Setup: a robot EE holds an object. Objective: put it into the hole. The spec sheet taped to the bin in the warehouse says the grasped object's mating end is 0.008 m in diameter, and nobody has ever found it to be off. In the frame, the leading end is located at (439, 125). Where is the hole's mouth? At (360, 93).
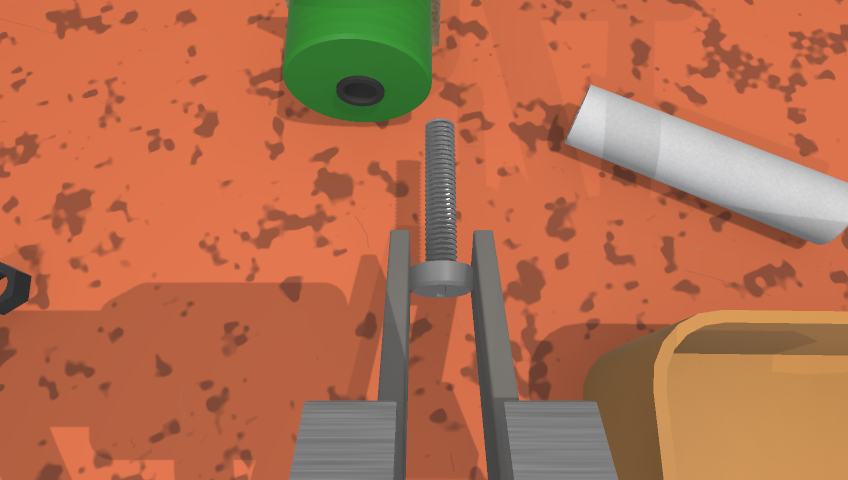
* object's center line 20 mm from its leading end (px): (440, 195)
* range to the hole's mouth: 16.5 cm
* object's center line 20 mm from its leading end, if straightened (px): (440, 195)
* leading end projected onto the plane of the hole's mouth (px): (439, 76)
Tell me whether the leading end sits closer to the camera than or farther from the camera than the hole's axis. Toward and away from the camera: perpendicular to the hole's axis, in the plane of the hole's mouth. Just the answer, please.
closer
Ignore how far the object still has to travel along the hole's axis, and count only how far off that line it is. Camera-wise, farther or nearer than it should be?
Nearer
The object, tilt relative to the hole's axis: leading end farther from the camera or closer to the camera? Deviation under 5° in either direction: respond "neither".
neither
